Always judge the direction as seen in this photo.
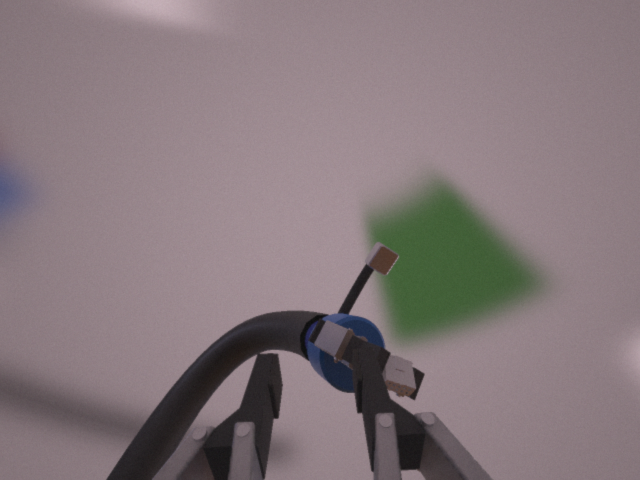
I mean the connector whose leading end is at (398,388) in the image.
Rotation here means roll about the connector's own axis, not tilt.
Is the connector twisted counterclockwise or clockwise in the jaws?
counterclockwise
